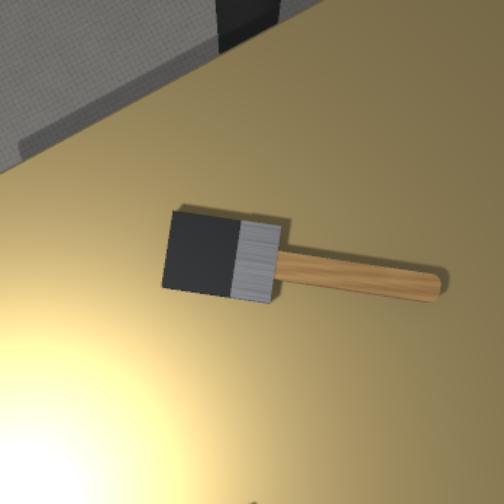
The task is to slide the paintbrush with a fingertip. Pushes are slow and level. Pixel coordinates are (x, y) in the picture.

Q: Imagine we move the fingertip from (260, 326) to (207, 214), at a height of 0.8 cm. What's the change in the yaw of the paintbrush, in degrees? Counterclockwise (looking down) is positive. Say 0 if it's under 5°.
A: -27
